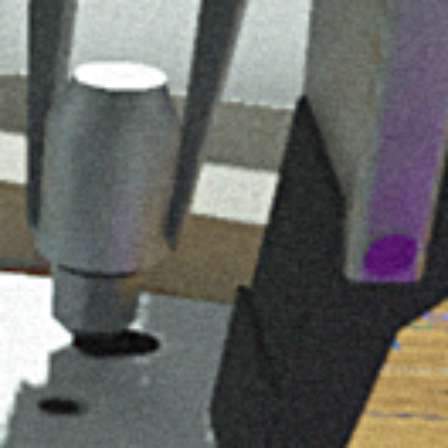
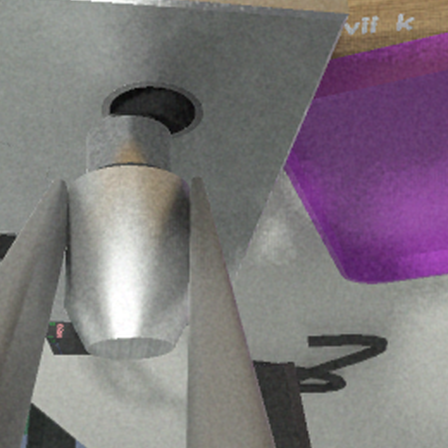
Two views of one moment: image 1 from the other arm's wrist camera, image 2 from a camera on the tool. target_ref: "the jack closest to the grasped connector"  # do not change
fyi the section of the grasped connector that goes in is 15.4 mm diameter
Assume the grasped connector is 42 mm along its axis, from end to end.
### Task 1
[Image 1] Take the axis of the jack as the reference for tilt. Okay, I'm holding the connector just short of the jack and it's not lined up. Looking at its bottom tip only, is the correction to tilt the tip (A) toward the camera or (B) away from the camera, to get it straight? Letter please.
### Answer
A
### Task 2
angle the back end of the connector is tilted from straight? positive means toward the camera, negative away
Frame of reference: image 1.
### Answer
+3°
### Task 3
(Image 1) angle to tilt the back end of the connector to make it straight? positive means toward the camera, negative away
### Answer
-3°
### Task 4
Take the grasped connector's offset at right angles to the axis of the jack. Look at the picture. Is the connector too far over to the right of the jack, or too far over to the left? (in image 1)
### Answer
left
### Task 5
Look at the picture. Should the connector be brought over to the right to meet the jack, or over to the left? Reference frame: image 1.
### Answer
right
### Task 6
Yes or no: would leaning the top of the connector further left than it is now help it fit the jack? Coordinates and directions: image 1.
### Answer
yes
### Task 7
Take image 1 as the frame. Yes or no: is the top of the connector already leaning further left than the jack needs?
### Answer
no
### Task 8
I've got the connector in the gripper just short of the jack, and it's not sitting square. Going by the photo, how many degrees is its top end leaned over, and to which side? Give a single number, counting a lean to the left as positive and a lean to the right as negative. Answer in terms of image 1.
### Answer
-2°
